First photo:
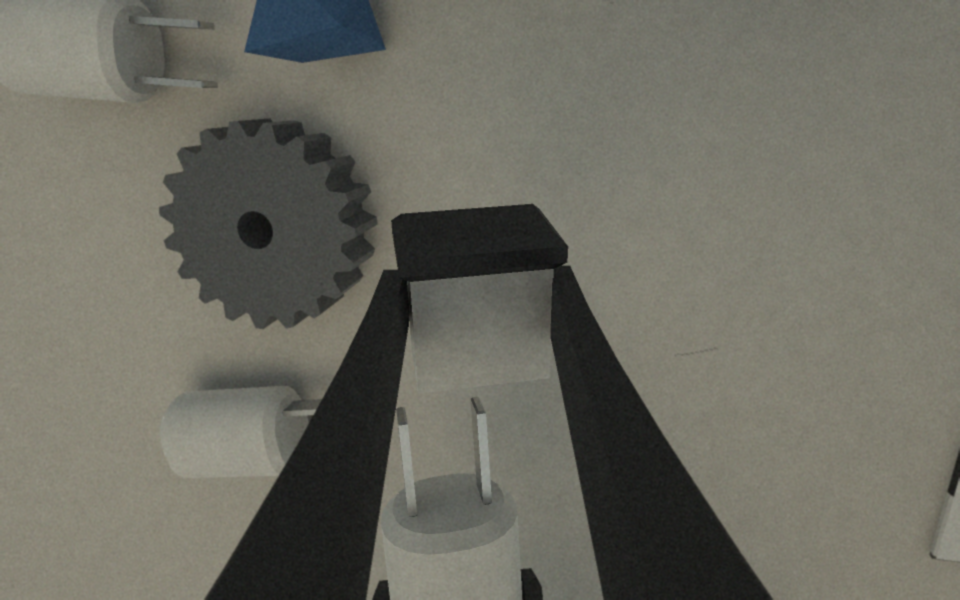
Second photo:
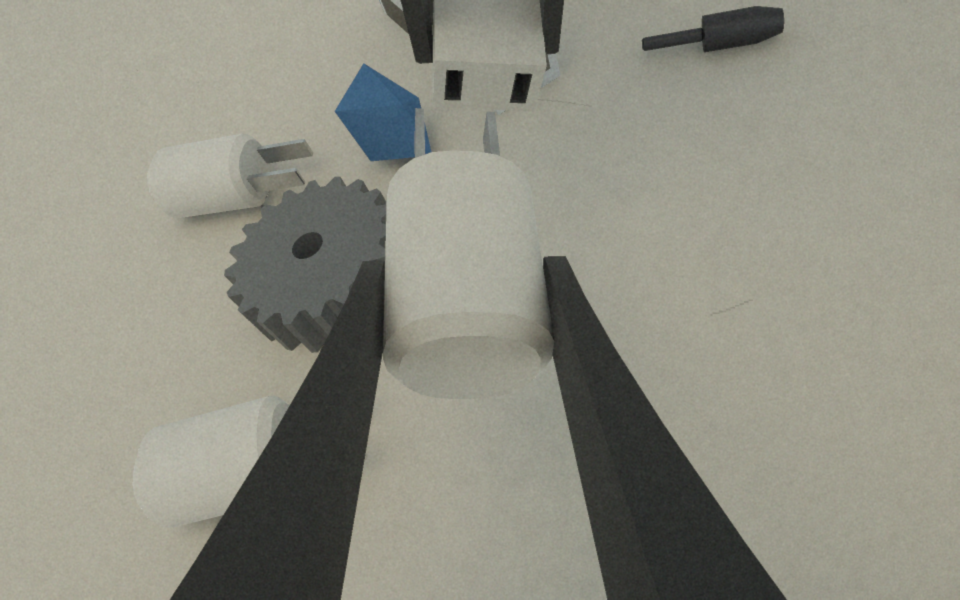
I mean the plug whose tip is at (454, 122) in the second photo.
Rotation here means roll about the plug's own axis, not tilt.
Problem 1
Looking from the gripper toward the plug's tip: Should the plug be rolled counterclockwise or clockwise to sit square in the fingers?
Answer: counterclockwise
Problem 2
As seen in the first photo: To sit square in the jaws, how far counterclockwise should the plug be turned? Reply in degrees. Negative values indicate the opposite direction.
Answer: -6
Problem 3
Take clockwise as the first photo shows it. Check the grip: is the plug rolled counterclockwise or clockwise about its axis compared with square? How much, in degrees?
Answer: 6 degrees counterclockwise
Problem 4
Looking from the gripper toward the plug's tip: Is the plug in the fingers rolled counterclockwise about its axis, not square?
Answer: no
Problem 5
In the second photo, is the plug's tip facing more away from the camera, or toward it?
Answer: away
